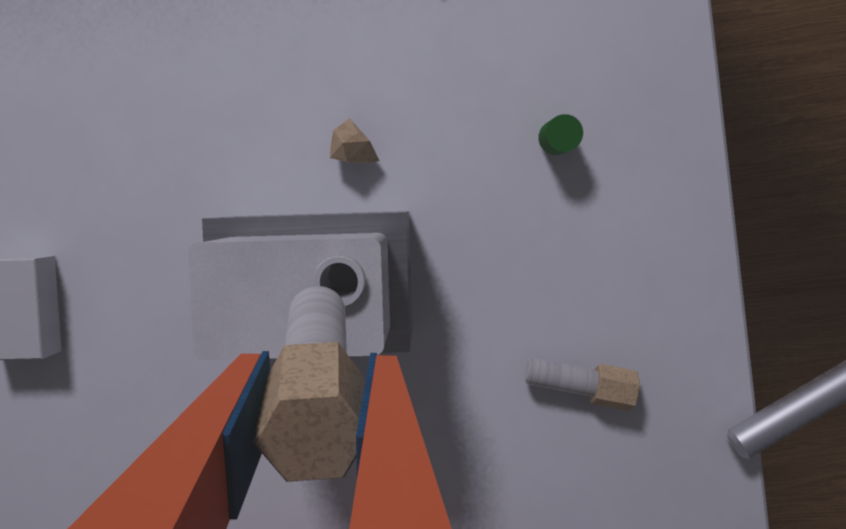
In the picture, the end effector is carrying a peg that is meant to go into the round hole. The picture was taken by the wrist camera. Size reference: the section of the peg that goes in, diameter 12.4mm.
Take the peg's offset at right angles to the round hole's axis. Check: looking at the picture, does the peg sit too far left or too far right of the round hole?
Too far right
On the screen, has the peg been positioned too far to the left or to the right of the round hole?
It has been positioned too far to the right.
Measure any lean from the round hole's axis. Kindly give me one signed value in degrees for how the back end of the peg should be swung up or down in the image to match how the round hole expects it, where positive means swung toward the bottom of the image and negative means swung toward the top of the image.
-17.1°
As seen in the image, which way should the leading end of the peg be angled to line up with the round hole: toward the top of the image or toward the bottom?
bottom
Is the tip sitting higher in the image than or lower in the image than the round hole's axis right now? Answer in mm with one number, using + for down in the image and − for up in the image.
-2.8
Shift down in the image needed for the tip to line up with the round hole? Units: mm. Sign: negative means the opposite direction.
2.8
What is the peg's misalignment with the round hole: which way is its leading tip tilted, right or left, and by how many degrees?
Left, 6.5 degrees
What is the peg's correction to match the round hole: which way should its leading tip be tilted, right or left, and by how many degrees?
Right, 6.5 degrees
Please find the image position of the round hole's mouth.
(338, 281)
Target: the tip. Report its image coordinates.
(317, 308)
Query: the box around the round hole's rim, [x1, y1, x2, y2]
[319, 262, 357, 300]
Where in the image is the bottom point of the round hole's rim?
(339, 300)
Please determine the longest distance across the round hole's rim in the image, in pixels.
39 px
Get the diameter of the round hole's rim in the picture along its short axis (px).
38 px
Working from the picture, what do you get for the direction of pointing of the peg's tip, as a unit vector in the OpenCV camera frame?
[-0.10, -0.37, 0.92]
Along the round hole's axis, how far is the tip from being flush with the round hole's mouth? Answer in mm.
Unclear when looking along the axis: roughly 81 to 108 mm. A look from the side would help.
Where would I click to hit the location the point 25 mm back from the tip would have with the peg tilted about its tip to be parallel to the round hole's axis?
(299, 326)
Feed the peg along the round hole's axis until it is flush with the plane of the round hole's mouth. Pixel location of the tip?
(353, 273)
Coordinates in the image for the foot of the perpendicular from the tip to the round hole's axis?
(295, 321)
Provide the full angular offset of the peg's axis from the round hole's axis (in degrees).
18.3°
